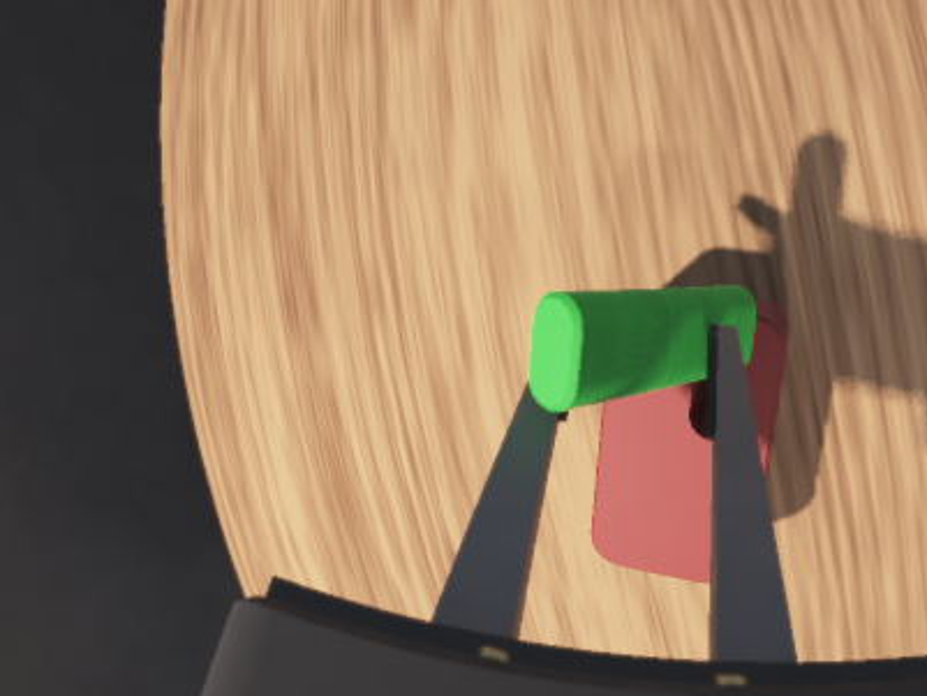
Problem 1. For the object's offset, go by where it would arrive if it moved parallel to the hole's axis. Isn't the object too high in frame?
Yes
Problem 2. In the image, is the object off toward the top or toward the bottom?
Top
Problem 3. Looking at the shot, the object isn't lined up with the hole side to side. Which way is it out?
Right
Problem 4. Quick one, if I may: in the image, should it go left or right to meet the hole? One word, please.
left
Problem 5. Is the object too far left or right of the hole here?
right
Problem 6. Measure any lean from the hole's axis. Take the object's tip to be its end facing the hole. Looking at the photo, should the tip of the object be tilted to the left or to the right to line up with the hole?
To the left.
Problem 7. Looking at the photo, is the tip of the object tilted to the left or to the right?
To the right.
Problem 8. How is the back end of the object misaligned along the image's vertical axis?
Tilted up
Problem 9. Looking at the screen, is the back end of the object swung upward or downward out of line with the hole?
upward
